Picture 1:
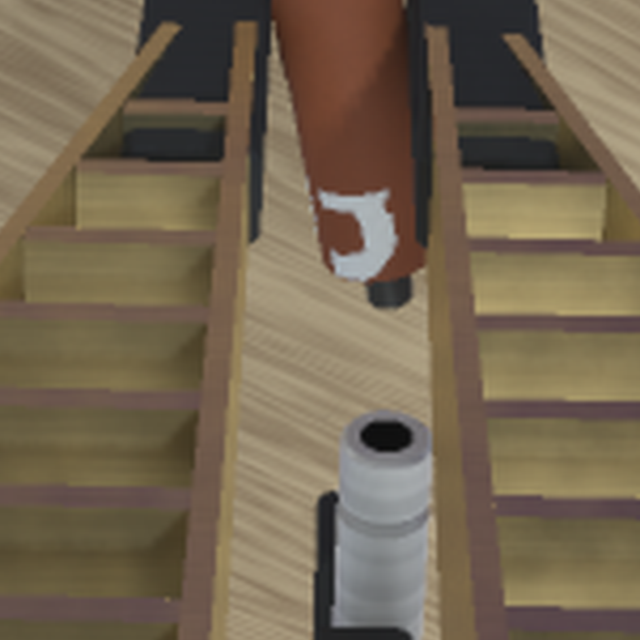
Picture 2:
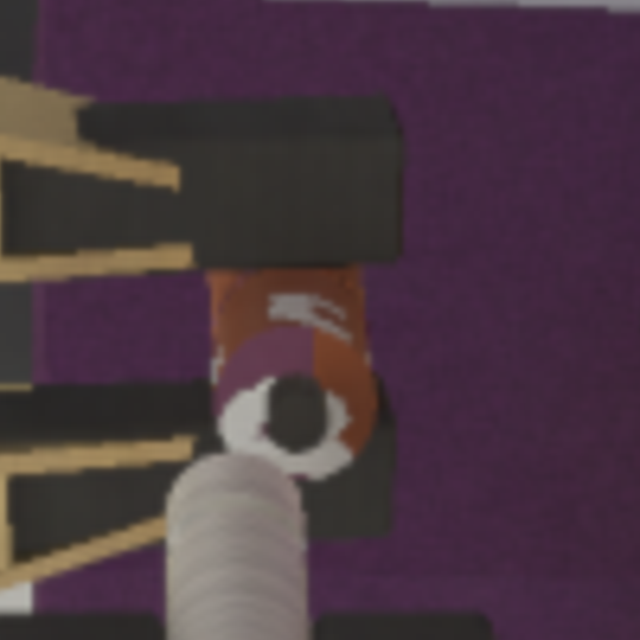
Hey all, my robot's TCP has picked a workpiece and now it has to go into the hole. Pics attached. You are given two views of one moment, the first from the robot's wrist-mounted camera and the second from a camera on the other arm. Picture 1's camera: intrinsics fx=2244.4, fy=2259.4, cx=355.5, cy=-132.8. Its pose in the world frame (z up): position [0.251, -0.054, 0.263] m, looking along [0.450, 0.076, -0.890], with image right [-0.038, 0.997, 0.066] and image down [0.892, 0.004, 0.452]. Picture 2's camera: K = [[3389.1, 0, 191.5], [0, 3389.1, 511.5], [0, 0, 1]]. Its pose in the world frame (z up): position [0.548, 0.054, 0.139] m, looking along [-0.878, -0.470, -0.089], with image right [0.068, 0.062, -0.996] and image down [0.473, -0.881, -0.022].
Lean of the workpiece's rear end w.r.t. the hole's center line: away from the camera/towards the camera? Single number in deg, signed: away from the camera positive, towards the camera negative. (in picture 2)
11

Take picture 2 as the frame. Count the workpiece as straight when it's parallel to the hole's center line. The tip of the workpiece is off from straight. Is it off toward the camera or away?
toward
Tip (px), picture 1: [391, 296]
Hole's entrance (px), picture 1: [386, 436]
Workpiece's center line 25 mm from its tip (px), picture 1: [341, 27]
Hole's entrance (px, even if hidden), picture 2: [234, 508]
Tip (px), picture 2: [297, 423]
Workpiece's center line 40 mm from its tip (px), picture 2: [285, 275]
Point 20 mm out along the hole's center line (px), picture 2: [231, 359]
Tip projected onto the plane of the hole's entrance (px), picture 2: [302, 508]
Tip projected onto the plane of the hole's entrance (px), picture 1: [386, 407]

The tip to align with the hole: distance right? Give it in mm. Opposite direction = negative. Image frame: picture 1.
0.2

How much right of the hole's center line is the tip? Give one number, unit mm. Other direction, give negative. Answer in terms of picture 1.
-0.2
